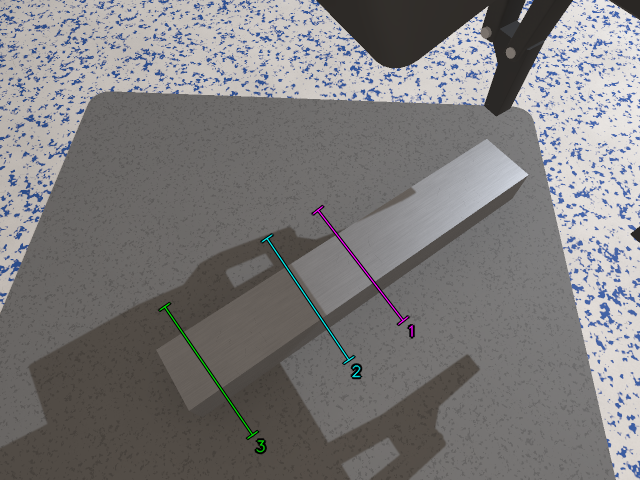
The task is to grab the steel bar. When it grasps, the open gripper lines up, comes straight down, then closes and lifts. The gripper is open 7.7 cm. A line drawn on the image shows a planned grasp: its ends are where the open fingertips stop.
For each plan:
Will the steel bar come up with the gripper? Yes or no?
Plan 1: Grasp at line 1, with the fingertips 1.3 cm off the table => Yes
